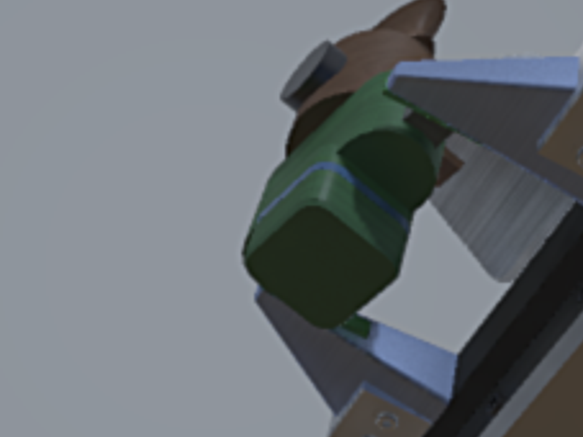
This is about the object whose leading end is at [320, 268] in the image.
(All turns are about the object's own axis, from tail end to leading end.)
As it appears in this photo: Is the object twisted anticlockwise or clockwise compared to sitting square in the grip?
Clockwise
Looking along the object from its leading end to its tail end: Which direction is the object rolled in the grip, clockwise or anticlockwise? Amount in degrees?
Clockwise, 13°
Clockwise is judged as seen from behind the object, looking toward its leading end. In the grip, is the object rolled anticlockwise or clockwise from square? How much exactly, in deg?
Anticlockwise, 13°
